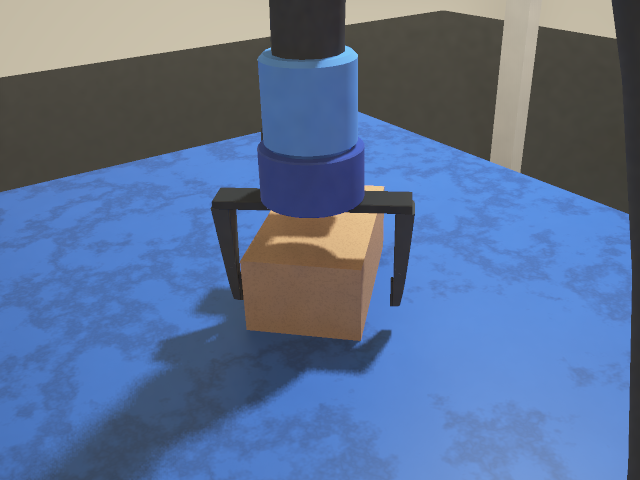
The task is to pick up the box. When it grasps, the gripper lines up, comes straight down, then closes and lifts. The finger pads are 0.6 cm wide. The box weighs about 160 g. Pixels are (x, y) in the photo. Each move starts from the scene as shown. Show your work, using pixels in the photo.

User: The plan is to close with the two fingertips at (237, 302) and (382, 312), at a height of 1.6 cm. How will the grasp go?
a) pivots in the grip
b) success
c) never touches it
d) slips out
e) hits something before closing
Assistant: Way in: clear.
The fingers overlap it by 4.1 cm from their tips.
Width at the pads: 8.1 cm
Once gripped, the pads press on it head-on.
Weight: about 160 g
Center of mass: (320, 252), 5.7 cm horizontally from the middle of where it's gripped
The pads can hold that.
Answer: b

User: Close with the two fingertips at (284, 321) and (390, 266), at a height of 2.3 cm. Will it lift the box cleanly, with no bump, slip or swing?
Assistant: Way in: clear.
The fingers overlap it by 3.4 cm from their tips.
They meet a corner or a slope.
That's too steep for friction to hold.
Answer: No.

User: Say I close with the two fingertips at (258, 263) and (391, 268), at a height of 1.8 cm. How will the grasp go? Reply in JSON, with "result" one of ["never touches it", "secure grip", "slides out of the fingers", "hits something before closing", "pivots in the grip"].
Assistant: Way in: clear.
The fingers overlap it by 3.8 cm from their tips.
Width at the pads: 8.2 cm
Once gripped, the pads press on it about 5° from head-on.
Weight: about 160 g
Center of mass: (320, 252), 0.3 cm horizontally from the middle of where it's gripped
The pads can hold that.
Answer: {"result": "secure grip"}

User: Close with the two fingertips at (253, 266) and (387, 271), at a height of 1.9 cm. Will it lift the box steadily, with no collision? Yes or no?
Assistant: Way in: clear.
The fingers overlap it by 3.8 cm from their tips.
Width at the pads: 8.2 cm
Once gripped, the pads press on it about 5° from head-on.
Weight: about 160 g
Center of mass: (320, 252), 0.9 cm horizontally from the middle of where it's gripped
The pads can hold that.
Answer: Yes

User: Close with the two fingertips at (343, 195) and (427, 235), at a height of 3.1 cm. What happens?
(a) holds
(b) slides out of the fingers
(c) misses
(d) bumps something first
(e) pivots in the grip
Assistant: Way in: clear.
The fingers overlap it by 2.5 cm from their tips.
They meet a corner or a slope.
That's too steep for friction to hold.
Answer: b

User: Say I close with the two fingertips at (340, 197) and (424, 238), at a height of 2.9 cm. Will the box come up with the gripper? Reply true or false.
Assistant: Way in: clear.
The fingers overlap it by 2.7 cm from their tips.
They meet a corner or a slope.
That's too steep for friction to hold.
Answer: false
